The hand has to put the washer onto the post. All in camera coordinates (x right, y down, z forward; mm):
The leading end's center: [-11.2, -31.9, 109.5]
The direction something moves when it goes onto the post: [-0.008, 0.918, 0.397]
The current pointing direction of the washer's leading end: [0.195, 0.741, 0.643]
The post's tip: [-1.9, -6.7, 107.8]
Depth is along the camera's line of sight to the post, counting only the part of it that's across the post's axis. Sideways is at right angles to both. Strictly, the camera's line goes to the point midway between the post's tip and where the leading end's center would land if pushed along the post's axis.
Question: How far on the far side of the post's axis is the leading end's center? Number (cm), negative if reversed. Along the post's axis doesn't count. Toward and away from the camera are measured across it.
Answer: +1.21
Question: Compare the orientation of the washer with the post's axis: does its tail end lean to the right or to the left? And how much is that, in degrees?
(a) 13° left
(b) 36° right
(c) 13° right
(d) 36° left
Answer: a
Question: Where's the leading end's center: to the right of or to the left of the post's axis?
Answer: left
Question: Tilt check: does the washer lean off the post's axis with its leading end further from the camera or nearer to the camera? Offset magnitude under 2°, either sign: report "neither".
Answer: further
